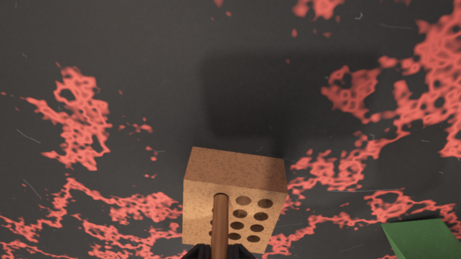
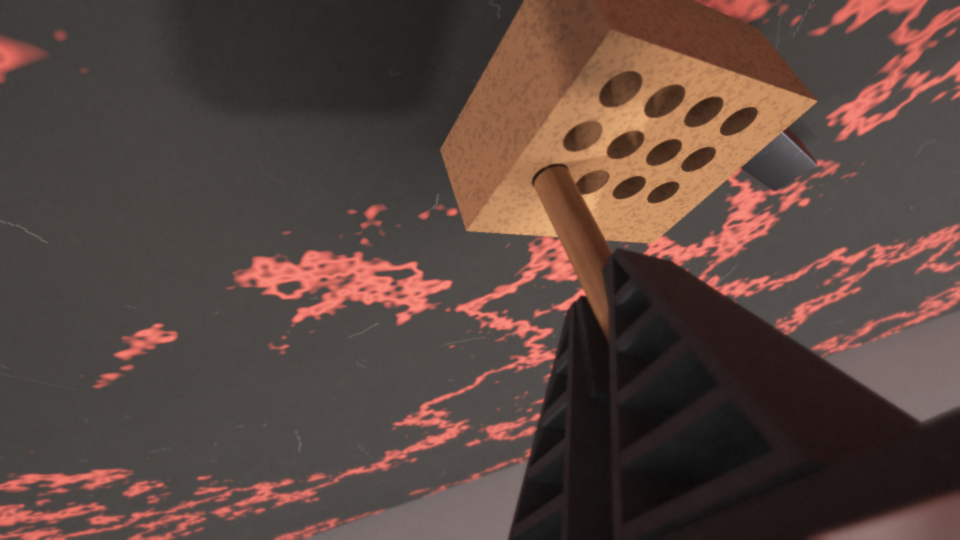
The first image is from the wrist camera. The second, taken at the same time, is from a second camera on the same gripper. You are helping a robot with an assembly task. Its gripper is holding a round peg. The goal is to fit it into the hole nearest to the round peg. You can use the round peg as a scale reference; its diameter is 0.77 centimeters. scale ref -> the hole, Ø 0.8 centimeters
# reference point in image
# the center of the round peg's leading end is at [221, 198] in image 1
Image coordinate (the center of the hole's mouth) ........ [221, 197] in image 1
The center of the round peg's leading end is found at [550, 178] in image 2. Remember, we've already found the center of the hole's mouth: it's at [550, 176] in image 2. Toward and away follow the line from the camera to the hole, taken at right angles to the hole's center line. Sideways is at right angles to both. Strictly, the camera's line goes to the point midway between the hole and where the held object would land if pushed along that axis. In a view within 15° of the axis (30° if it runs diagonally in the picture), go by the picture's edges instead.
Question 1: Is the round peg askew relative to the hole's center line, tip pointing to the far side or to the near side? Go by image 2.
far side
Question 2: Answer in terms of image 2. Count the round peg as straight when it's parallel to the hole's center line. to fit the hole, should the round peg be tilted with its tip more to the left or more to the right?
right
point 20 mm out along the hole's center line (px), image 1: [217, 233]
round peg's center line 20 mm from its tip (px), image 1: [219, 234]
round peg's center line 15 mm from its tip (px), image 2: [579, 234]
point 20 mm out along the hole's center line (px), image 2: [585, 257]
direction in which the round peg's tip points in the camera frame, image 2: [-0.29, -0.80, 0.52]
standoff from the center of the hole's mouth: 0.4 mm
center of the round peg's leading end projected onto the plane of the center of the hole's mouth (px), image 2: [550, 176]
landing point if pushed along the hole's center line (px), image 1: [221, 197]
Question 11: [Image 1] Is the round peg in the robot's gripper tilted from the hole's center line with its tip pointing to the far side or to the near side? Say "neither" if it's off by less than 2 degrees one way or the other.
neither
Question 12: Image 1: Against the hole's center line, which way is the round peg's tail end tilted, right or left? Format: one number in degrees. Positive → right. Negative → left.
4
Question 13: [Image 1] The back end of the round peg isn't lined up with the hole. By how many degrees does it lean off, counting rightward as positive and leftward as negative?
+4°
